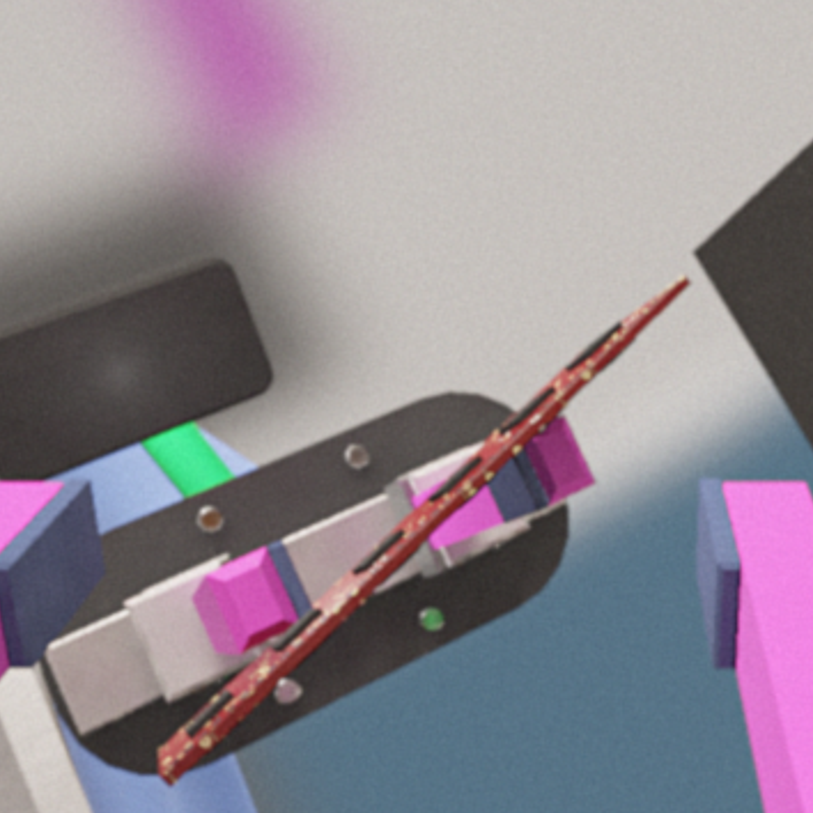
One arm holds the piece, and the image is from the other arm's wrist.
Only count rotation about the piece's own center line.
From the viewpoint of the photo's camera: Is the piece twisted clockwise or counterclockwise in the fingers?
Counterclockwise
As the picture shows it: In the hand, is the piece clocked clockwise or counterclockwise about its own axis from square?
Counterclockwise
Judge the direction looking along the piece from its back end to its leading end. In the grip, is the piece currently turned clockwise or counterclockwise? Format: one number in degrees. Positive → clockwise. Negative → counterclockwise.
19
